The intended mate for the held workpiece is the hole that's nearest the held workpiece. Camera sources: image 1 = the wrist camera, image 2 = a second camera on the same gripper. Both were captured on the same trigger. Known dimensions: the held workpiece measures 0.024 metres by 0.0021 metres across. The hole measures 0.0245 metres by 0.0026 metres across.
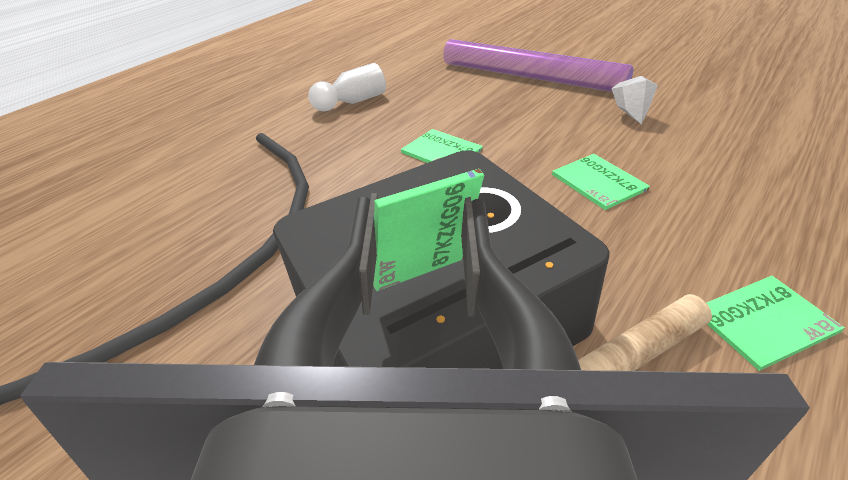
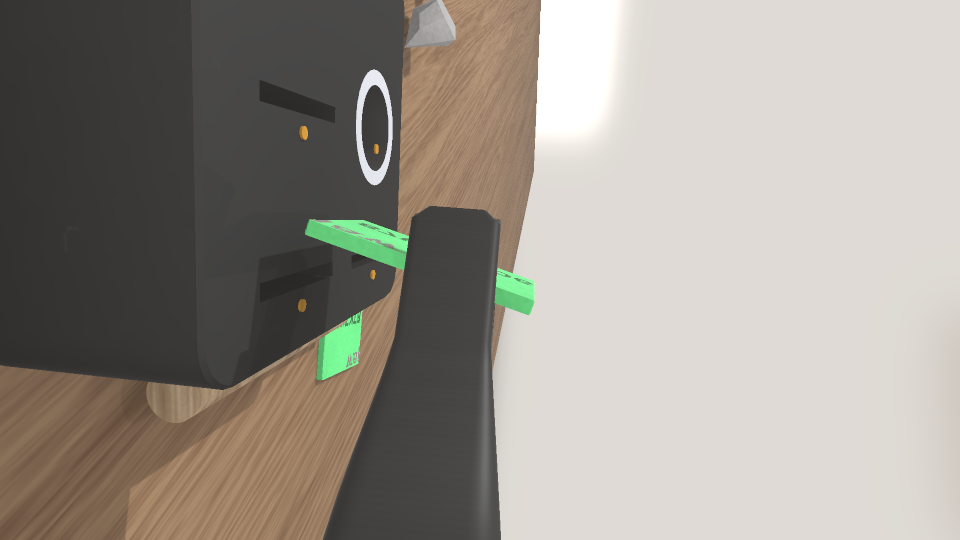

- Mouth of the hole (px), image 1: [432, 309]
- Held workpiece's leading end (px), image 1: [418, 272]
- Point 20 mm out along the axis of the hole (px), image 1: [426, 248]
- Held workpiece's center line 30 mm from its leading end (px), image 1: [430, 193]
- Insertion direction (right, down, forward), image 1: [0.08, 0.76, 0.65]
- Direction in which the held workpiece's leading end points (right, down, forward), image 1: [-0.09, 0.59, 0.80]
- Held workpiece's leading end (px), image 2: [336, 225]
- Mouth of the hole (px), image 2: [301, 279]
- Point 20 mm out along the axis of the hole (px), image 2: [426, 289]
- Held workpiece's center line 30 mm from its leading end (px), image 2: [520, 291]
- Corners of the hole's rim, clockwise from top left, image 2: [260, 283], [332, 261], [332, 276], [260, 302]
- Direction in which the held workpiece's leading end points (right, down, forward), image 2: [-0.94, -0.34, 0.06]
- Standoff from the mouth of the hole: 5.0 mm
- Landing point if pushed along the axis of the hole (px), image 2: [305, 223]
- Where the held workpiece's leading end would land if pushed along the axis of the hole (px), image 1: [420, 286]
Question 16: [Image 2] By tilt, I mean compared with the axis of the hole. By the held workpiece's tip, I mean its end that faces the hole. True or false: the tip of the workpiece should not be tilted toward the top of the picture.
True
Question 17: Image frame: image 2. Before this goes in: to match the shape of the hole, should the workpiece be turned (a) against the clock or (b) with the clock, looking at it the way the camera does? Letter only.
a
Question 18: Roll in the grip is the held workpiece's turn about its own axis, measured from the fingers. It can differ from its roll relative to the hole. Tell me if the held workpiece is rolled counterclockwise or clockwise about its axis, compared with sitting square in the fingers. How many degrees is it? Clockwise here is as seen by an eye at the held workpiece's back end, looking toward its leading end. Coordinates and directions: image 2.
Counterclockwise, 27 deg
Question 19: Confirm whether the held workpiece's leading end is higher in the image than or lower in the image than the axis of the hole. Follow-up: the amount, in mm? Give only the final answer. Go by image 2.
Higher, 8.7 mm
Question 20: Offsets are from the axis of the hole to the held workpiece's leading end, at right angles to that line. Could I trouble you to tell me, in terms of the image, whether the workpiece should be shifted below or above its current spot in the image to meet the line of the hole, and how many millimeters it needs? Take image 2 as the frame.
Below, 8.7 mm
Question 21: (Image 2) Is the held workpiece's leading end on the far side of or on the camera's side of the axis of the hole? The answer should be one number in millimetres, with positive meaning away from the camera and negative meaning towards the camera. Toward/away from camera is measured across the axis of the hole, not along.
+0.2
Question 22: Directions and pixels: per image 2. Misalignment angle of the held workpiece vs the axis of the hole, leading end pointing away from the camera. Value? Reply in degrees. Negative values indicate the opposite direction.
-4
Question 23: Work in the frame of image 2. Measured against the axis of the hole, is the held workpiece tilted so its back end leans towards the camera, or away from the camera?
Away
